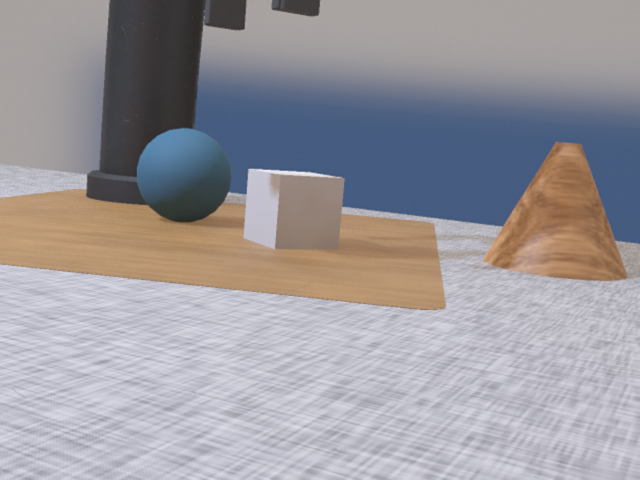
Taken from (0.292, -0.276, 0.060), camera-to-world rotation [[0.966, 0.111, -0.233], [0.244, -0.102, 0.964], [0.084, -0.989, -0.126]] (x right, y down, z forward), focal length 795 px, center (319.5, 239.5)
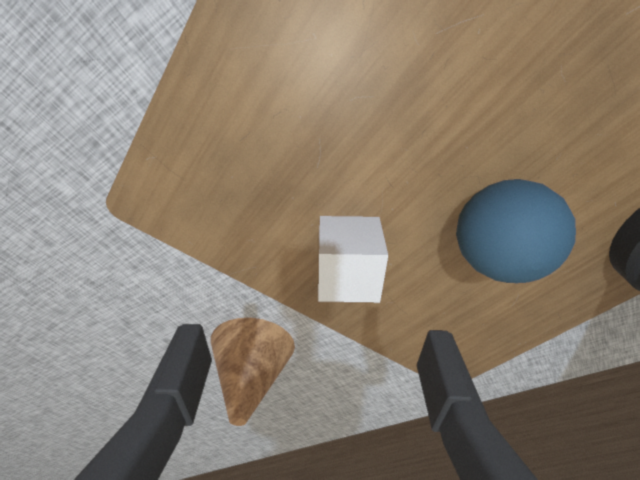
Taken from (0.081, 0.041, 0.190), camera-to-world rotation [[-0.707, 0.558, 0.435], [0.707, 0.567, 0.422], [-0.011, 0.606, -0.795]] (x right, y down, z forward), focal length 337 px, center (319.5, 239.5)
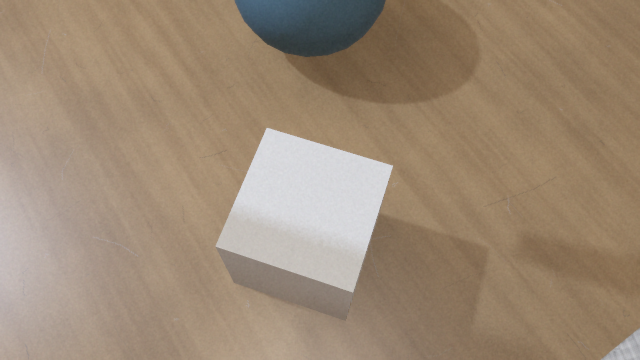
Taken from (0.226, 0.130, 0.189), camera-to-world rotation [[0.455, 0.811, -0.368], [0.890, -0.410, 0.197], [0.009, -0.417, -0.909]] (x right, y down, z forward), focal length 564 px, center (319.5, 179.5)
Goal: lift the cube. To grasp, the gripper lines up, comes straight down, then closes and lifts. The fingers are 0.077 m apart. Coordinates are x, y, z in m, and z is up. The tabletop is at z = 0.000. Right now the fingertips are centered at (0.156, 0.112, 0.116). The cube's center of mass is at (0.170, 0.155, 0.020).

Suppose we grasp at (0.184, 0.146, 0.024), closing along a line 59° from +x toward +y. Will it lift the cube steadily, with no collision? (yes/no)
yes
